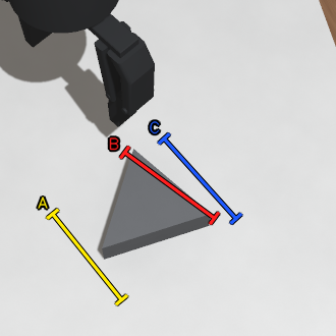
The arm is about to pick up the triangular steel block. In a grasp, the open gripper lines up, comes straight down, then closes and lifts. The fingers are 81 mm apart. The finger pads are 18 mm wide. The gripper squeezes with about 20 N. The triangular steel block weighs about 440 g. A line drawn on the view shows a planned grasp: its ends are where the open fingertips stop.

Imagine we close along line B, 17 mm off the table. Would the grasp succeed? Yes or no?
Yes
